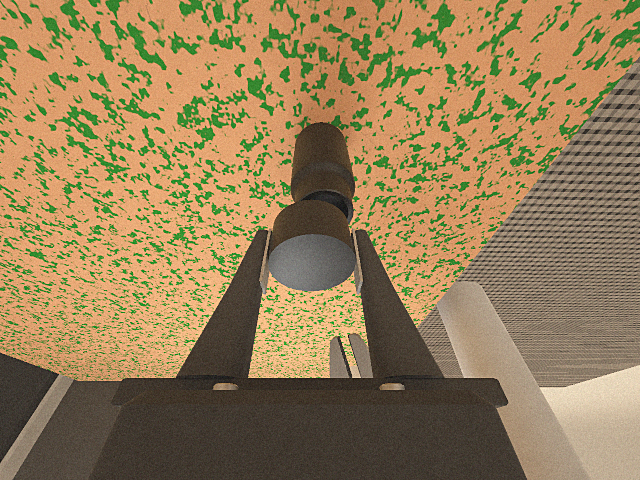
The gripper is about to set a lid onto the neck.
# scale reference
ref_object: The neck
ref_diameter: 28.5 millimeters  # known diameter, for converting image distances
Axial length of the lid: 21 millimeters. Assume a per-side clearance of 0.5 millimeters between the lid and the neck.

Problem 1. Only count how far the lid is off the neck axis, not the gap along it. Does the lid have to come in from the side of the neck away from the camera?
Yes

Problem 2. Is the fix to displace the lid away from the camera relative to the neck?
No

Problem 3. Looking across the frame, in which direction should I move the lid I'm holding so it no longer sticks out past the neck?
To the right.

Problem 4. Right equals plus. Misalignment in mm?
-6 mm
